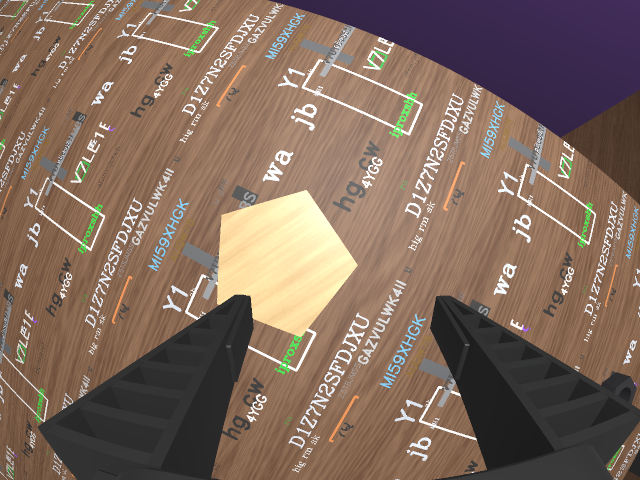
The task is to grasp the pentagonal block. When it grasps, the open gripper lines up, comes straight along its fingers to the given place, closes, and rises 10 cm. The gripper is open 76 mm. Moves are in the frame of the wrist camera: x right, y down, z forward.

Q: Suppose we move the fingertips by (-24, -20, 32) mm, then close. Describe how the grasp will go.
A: It's held firmly, and lifts cleanly.

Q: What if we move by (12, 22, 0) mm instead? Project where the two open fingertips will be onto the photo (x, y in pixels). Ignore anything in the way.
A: (281, 361) and (454, 357)

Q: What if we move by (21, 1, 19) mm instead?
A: (303, 305) and (458, 303)
